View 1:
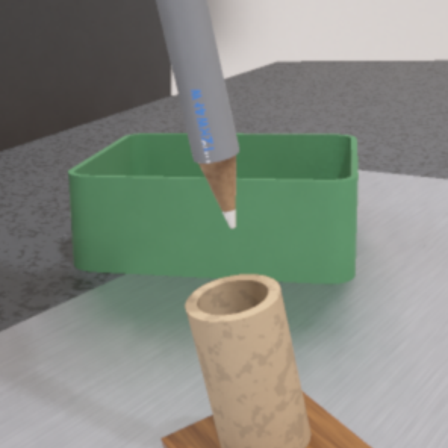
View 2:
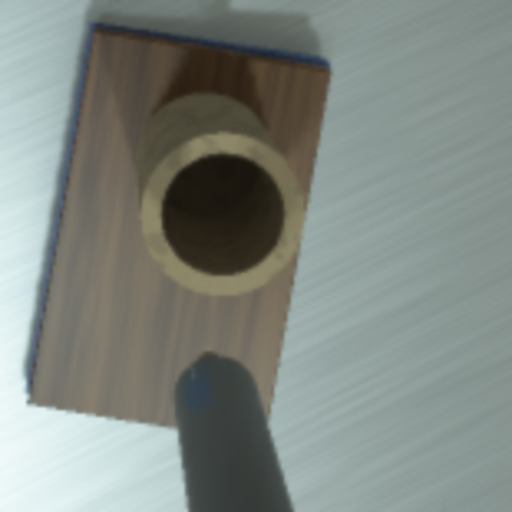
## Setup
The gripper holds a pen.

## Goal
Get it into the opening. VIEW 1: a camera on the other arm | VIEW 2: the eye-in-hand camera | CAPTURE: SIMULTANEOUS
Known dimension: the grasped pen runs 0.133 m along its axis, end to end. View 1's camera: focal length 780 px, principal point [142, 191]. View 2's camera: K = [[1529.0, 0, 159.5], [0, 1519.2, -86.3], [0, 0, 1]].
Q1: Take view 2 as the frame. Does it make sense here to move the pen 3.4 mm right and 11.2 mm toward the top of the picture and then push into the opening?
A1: Yes. It's already straight, so go ahead.
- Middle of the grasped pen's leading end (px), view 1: [232, 227]
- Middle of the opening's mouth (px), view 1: [232, 296]
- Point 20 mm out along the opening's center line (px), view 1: [212, 211]
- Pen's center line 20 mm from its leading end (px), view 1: [210, 128]
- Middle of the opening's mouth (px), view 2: [223, 214]
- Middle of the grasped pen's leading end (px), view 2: [206, 352]
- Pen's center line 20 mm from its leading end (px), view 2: [219, 415]
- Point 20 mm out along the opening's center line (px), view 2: [236, 253]
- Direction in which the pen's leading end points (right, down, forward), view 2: [-0.03, -0.02, 1.00]
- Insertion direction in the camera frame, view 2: [-0.03, -0.02, 1.00]
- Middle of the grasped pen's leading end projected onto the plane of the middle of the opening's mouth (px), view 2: [196, 303]
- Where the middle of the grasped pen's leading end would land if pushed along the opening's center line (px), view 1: [253, 318]
